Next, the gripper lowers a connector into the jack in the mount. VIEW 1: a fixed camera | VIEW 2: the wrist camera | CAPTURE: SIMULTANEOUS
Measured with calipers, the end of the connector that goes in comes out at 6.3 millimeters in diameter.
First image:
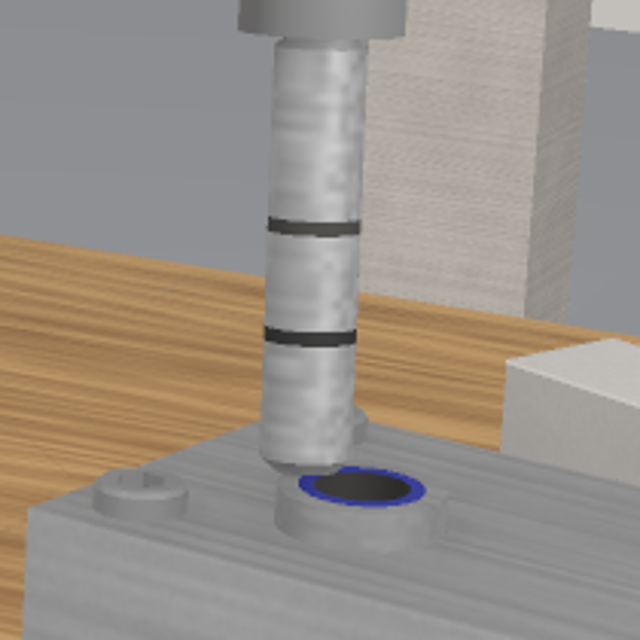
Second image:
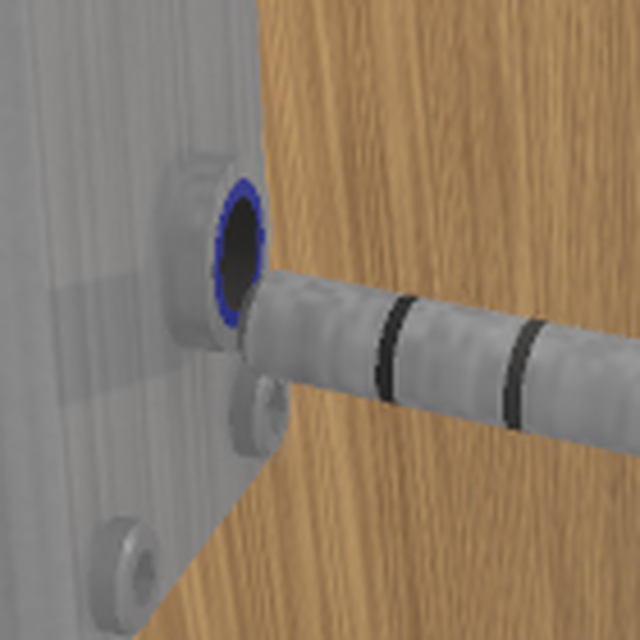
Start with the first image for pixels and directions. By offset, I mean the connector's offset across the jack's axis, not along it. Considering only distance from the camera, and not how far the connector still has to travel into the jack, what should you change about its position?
Move it closer to the camera

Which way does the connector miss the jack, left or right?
left

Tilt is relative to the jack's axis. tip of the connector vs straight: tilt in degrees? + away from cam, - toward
-7°

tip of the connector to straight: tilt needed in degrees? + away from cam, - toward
+7°

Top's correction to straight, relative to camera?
7° toward the camera.
